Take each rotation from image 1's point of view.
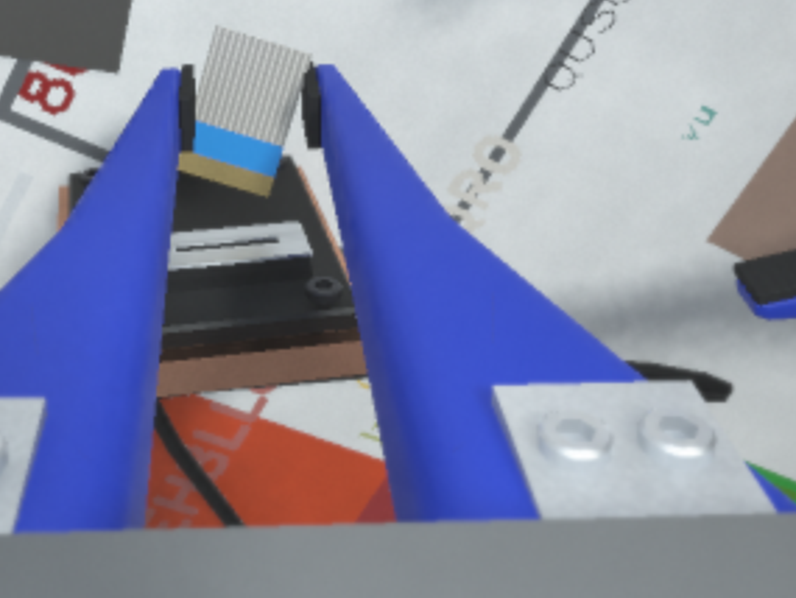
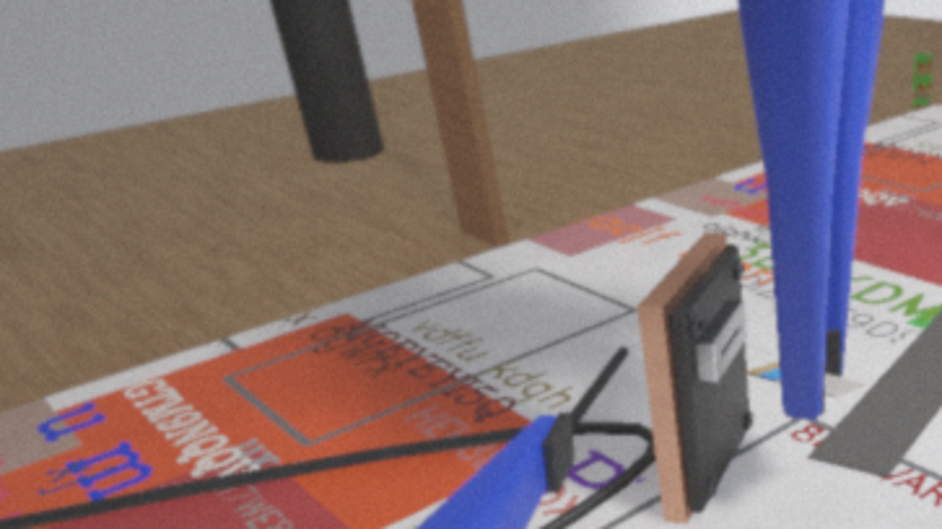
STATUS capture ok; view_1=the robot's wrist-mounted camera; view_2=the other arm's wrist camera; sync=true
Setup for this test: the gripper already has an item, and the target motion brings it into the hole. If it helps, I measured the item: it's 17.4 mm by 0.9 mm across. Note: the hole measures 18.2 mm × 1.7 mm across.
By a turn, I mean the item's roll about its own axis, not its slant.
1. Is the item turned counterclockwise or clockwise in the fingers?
Clockwise
